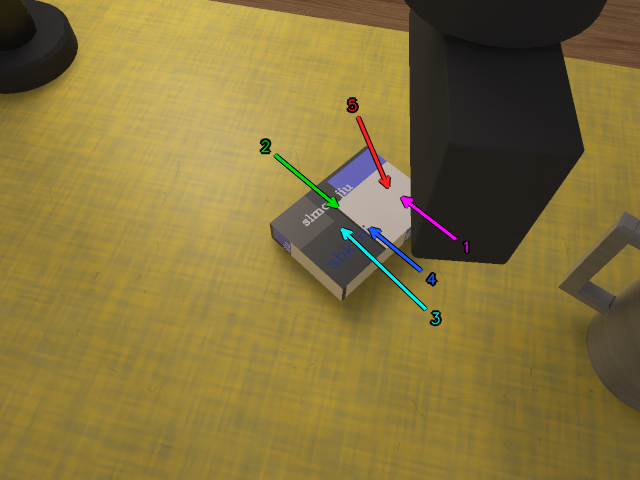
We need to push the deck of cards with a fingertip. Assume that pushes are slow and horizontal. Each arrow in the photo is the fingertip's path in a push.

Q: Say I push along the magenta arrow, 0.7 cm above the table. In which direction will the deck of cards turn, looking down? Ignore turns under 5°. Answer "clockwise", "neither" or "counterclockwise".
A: counterclockwise
